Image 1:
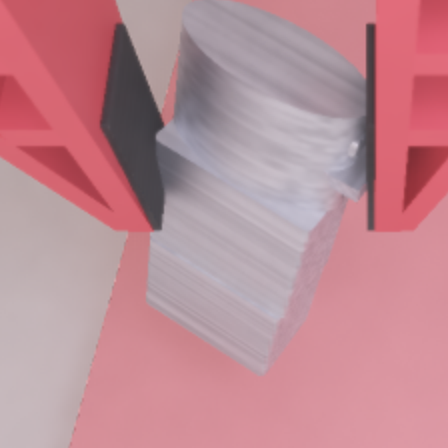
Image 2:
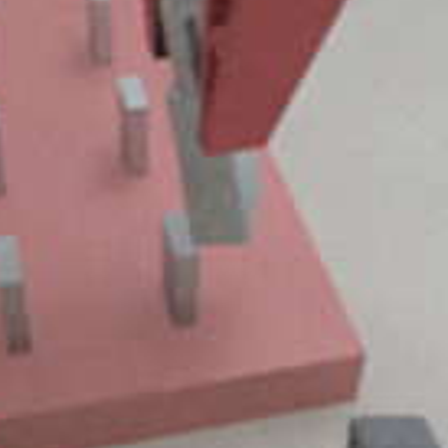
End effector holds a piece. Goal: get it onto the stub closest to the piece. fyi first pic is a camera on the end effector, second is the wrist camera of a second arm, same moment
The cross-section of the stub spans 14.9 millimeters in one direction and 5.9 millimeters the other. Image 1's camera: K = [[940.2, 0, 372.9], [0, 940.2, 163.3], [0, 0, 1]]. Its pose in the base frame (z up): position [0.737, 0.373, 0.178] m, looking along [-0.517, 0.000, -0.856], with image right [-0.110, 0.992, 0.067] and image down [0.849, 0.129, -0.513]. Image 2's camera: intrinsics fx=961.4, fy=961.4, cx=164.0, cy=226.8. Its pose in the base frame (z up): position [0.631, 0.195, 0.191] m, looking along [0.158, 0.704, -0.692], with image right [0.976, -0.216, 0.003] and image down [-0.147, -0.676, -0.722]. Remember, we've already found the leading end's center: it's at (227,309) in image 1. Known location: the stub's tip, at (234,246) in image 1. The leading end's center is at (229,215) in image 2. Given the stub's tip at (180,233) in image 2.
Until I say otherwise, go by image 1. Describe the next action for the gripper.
Tilt the piece's rear end 10 degrees to the left and 6 degrees nearer to the camera, pivoting on its leading end. Turn it 24 degrees anticlockwise, as seen from its rear end. Move the piece 2.7 mm to the right and 11.8 mm further from the camera. Then guide it straight on.
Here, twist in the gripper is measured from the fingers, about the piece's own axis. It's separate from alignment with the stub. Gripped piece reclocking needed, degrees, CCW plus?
+29°
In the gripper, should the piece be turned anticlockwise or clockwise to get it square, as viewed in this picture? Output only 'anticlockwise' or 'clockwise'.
anticlockwise
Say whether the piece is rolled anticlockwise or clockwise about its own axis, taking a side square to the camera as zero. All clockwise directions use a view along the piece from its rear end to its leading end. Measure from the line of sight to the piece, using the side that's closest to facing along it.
clockwise
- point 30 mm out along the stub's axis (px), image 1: (221,152)
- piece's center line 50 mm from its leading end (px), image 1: (268,100)
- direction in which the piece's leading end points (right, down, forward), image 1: [-0.22, 0.61, 0.76]
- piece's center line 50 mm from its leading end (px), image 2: (196,23)
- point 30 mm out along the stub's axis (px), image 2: (182,131)
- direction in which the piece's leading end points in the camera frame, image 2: [0.17, 0.78, 0.61]
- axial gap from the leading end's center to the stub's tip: 2.0 mm
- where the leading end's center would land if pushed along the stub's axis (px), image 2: (228,222)
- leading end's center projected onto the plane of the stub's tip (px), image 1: (228,314)
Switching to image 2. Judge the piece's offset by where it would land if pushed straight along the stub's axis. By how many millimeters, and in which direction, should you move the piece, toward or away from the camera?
4.5 mm toward the camera
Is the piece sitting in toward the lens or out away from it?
out
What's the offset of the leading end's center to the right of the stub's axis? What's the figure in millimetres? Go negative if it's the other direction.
11.3
